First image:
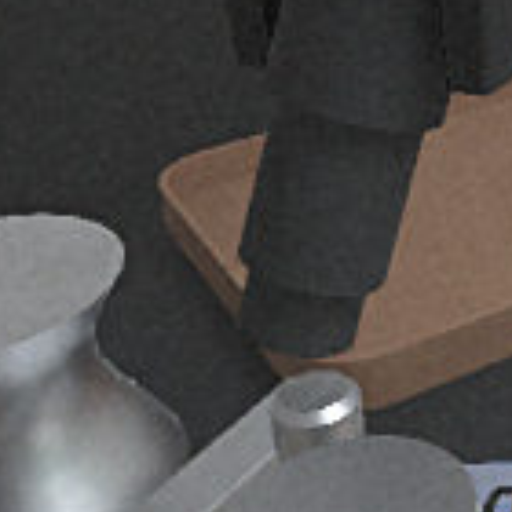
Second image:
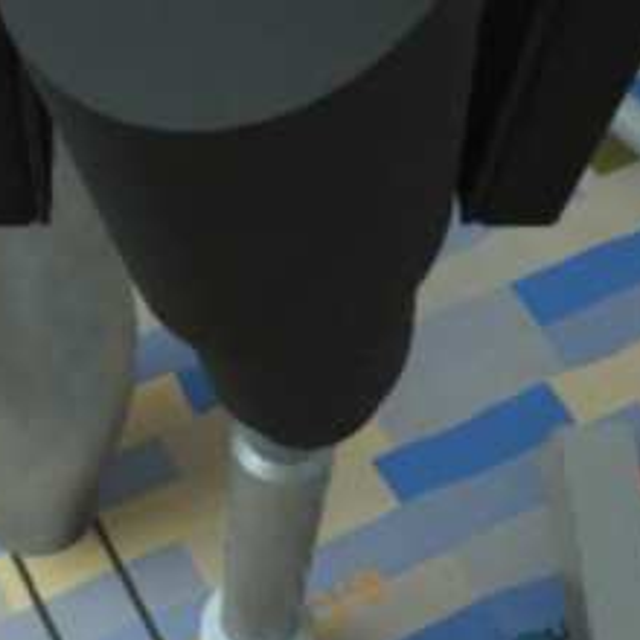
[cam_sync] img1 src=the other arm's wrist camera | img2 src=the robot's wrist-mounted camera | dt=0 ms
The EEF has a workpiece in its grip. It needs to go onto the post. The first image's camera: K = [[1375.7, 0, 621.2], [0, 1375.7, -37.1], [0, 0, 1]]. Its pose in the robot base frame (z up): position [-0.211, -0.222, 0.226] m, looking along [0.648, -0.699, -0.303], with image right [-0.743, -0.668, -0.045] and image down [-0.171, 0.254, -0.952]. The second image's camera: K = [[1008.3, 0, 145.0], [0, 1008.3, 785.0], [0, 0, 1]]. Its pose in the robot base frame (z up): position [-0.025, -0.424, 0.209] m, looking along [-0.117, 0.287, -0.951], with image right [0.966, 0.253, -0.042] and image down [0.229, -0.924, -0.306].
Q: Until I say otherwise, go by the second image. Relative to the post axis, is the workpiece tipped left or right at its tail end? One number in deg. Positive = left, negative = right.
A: 7
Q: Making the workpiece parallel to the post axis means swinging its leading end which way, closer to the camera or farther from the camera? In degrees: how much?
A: Closer, 20°
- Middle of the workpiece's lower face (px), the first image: (295, 331)
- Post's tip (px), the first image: (313, 391)
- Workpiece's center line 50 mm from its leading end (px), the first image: (368, 47)
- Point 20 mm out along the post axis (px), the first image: (300, 287)
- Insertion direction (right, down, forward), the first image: [0.05, 0.95, 0.30]
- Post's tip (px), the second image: (286, 429)
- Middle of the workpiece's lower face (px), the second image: (311, 374)
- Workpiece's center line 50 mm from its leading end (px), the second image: (272, 136)
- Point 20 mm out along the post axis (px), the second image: (300, 323)
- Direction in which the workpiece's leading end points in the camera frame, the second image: [0.22, -0.01, 0.97]
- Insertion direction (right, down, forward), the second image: [0.04, 0.31, 0.95]
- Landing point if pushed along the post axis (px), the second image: (302, 428)
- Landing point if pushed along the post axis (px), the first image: (303, 387)
